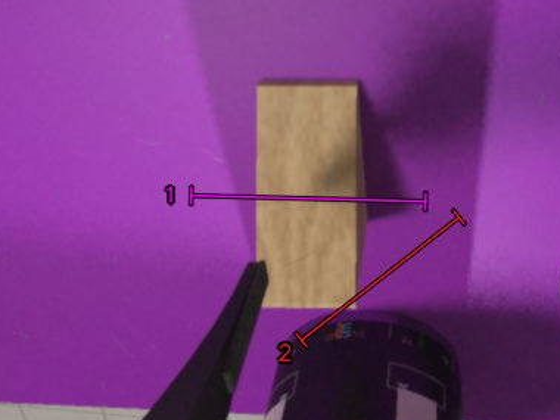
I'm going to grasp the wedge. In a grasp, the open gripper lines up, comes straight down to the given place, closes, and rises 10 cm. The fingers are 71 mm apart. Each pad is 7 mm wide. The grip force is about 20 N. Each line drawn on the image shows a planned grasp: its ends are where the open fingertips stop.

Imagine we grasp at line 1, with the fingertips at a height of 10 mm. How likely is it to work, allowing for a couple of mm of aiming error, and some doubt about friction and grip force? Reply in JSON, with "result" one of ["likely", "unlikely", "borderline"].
{"result": "likely"}
